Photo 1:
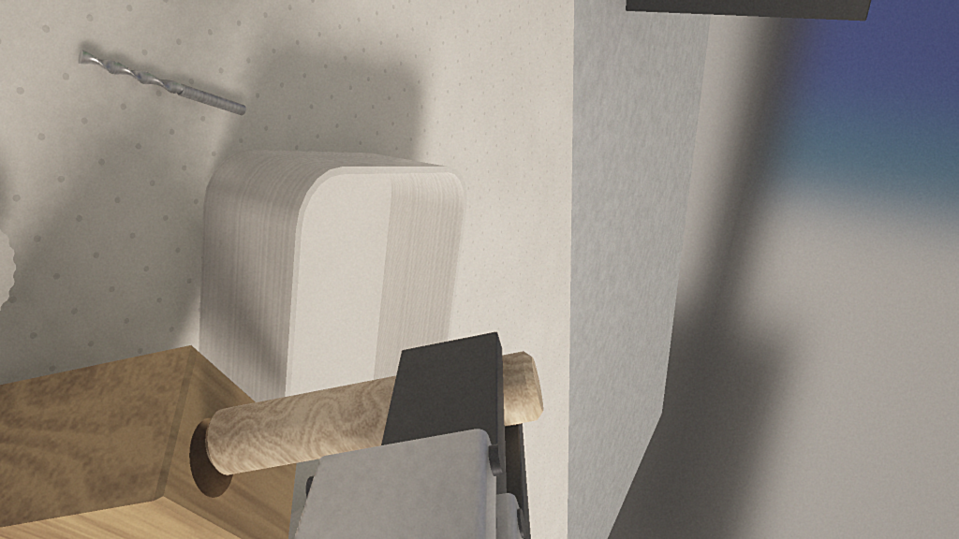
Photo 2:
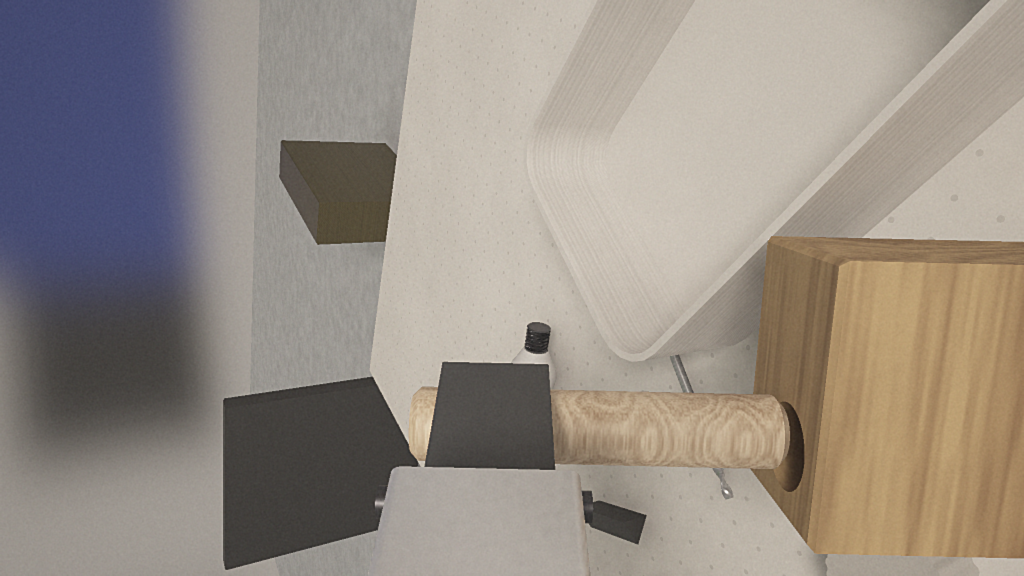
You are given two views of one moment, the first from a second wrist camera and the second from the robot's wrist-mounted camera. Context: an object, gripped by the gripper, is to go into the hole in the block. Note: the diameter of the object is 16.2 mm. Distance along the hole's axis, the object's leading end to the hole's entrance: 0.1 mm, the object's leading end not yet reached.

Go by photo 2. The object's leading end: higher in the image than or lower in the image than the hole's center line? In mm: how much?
3 mm higher

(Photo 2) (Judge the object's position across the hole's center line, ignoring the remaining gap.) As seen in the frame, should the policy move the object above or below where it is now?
Below

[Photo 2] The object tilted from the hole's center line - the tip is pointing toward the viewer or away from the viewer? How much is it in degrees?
0°

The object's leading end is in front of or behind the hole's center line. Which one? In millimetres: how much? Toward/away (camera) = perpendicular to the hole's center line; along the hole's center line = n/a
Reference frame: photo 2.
3 mm behind

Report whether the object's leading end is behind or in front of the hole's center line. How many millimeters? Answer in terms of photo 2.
3 mm behind
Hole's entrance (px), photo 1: (213, 456)
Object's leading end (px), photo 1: (220, 442)
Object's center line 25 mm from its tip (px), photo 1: (313, 425)
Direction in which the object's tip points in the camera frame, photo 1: [-0.97, 0.21, 0.14]
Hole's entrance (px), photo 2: (785, 446)
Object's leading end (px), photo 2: (778, 431)
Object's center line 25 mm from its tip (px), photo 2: (665, 429)
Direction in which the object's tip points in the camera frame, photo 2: [1.00, 0.02, 0.00]
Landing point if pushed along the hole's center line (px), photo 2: (778, 431)
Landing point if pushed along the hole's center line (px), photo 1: (219, 442)

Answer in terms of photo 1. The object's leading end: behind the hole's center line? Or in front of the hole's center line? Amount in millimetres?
3 mm behind

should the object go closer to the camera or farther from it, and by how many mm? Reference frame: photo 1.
closer to the camera, 3 mm
